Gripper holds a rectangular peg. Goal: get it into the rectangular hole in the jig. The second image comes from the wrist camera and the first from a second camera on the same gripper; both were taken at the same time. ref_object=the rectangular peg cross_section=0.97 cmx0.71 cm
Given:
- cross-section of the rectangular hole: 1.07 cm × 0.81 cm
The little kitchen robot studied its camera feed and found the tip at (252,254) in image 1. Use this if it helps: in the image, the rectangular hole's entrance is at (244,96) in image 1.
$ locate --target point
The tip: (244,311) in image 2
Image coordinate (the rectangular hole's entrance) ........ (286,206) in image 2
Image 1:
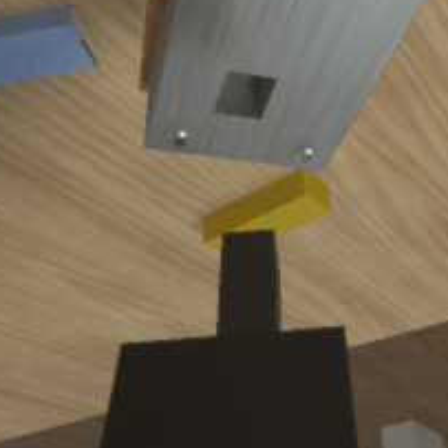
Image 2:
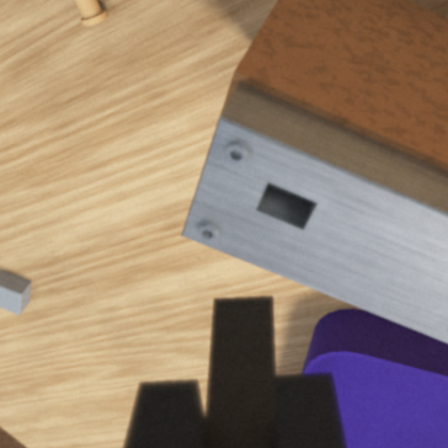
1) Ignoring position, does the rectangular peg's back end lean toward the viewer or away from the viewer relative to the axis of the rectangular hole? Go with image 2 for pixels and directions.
toward
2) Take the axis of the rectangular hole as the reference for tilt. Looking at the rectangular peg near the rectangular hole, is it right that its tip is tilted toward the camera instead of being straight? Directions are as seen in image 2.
No
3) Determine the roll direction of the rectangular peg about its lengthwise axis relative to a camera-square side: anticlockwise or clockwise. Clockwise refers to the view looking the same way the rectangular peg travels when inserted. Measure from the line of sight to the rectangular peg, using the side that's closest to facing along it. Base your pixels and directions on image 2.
anticlockwise
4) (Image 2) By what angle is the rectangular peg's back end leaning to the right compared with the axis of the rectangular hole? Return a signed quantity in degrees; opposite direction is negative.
14
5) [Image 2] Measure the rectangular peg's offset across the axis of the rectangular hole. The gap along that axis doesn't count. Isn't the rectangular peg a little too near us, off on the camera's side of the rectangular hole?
No
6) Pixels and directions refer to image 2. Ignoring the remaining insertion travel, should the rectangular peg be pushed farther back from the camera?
No.
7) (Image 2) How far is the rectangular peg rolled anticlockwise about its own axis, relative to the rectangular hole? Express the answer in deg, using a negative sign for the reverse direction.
20
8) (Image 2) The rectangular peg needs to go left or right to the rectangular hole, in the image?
Right
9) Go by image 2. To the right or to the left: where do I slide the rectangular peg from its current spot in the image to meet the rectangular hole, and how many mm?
To the right, 0.9 mm
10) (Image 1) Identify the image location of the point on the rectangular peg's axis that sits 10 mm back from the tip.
(251,313)
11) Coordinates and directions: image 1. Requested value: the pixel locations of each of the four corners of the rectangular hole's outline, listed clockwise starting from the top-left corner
(227,70), (278,78), (260,119), (213,112)
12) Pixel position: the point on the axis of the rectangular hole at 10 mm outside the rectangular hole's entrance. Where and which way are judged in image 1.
(245,146)
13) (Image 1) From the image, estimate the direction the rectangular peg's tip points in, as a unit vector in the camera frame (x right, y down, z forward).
[-0.06, -0.64, 0.77]
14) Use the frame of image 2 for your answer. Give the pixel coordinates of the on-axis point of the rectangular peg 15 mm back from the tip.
(243,388)
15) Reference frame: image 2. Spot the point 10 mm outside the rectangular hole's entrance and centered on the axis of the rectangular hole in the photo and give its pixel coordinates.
(275,239)
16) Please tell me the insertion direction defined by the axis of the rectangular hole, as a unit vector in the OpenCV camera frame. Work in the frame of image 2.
[0.18, -0.63, 0.75]
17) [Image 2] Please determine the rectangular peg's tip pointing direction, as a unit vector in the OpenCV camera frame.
[-0.06, -0.64, 0.77]
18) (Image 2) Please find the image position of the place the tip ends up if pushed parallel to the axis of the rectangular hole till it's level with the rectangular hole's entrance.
(280,208)
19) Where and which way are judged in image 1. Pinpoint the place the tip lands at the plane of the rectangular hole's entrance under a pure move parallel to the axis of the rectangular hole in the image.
(249,100)
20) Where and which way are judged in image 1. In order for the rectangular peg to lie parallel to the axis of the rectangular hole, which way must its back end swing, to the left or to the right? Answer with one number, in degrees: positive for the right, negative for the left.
2
